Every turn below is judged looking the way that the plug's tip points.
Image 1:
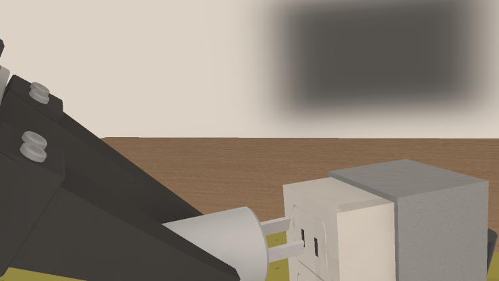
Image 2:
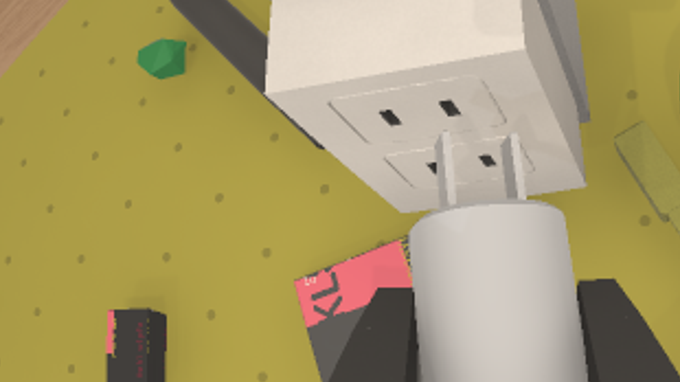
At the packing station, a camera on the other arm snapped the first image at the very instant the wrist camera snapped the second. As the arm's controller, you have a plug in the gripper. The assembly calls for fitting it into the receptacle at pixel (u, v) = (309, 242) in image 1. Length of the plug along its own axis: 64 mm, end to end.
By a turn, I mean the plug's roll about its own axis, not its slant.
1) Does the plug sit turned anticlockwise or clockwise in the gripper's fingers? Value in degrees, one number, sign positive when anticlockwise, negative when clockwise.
-16

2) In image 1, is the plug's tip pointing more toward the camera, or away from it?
Away

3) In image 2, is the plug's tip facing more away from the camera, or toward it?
Away
